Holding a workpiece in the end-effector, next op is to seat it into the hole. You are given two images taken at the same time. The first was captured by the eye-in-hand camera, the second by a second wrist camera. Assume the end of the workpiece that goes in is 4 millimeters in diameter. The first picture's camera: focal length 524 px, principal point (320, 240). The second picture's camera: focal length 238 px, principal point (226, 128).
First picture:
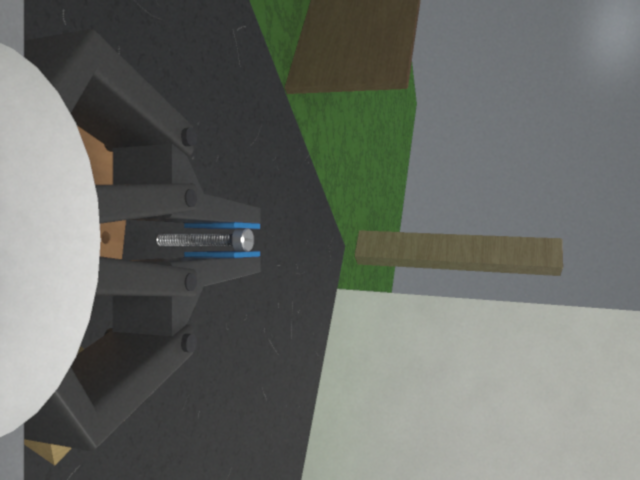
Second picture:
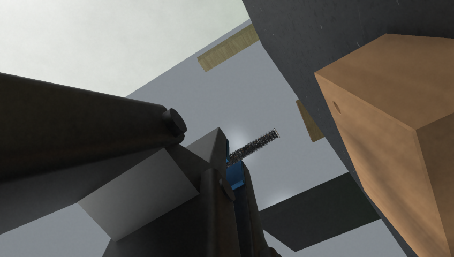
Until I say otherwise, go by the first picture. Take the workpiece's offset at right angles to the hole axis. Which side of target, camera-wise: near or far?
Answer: Far.
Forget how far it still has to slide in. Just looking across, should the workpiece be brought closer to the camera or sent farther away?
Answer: closer
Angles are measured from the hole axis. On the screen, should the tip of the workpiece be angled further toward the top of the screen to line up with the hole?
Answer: Yes
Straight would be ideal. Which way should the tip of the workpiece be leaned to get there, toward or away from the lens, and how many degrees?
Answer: Toward the lens, 3°
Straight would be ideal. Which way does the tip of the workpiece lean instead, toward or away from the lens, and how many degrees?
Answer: Away from the lens, 3°
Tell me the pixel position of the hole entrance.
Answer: (106, 237)
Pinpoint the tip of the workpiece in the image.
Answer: (160, 239)
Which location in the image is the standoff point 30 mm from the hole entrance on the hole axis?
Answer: (183, 241)
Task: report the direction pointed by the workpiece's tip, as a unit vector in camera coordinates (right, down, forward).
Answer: [-0.94, 0.00, 0.35]
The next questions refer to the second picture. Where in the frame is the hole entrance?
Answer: (336, 107)
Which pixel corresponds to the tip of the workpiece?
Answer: (277, 132)
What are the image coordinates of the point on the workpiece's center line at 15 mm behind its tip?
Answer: (238, 155)
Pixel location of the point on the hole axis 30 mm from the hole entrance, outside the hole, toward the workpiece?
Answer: (248, 152)
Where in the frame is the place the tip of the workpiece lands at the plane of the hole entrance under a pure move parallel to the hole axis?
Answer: (332, 104)
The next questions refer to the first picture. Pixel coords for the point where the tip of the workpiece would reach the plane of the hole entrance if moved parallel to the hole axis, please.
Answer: (113, 237)
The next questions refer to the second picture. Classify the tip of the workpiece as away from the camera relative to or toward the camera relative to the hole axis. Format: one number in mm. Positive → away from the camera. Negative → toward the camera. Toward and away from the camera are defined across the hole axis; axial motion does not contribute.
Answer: 3.2
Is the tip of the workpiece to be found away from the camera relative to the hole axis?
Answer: Yes
